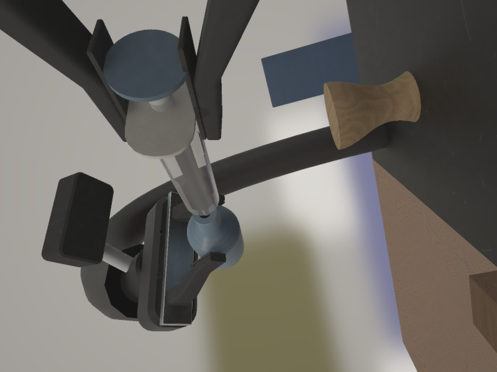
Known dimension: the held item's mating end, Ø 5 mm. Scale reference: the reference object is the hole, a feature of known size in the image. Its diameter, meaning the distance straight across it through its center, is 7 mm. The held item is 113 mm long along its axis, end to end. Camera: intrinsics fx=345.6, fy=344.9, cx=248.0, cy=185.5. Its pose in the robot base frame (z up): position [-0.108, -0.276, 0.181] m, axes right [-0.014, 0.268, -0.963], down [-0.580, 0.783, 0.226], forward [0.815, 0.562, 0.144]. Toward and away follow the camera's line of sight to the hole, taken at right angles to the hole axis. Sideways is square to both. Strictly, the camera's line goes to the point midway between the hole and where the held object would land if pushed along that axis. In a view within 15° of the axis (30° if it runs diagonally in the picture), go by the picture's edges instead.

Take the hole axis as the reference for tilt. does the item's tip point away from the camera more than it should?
yes
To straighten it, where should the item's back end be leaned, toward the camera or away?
It should be leaned away from the camera.
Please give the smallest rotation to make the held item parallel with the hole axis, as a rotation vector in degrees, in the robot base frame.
[-2, 1, 2]
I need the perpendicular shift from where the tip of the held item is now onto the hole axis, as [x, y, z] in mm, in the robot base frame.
[2.6, -2.2, 2.5]
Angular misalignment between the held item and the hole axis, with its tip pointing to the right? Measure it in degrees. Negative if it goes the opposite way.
-1
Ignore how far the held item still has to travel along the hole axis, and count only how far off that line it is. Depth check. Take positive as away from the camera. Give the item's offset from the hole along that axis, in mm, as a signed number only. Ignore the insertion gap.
-4
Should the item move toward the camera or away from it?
away
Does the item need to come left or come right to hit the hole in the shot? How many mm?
Left, 1 mm
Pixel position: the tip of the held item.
(207,211)
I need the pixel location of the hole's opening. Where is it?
(204,212)
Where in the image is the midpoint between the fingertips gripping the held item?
(173,126)
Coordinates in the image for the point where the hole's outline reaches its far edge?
(202,207)
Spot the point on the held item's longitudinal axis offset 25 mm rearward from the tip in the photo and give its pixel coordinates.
(200,195)
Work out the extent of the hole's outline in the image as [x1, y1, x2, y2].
[198, 206, 210, 218]
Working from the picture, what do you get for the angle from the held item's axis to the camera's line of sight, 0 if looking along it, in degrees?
19 degrees
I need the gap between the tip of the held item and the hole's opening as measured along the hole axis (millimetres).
9 mm
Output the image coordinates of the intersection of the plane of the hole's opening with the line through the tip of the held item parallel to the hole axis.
(209,217)
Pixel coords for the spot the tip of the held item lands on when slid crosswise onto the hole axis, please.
(201,206)
